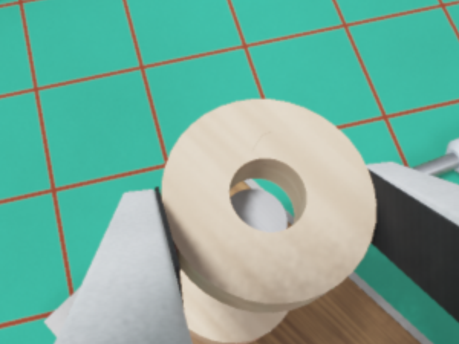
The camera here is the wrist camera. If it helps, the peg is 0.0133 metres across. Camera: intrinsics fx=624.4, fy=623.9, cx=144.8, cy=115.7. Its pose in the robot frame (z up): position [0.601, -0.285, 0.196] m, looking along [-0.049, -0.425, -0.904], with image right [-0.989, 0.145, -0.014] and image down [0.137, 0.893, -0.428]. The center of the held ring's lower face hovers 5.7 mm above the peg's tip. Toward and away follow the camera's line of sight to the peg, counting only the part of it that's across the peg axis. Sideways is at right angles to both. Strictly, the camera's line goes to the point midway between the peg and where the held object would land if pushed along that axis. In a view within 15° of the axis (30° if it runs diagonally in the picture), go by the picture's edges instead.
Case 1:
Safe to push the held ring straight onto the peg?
Yes. It's lined up and straight, so push it straight on.
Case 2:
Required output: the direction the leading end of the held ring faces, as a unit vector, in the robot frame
[0.00, 0.00, -1.00]
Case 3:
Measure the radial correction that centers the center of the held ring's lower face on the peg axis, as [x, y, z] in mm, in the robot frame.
[0.0, -0.2, 0.0]
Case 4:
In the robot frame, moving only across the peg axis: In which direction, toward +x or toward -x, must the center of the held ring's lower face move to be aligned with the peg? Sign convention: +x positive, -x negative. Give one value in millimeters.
0.0
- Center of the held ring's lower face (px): (258, 212)
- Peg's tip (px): (254, 219)
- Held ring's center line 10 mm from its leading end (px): (266, 196)
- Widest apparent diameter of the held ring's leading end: 200 px
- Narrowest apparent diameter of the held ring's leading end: 184 px
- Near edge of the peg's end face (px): (239, 247)
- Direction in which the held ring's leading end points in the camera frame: [0.01, 0.43, 0.90]
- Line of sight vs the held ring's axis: 19.0°
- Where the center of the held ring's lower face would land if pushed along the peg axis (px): (254, 220)
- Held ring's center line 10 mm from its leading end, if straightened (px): (266, 196)
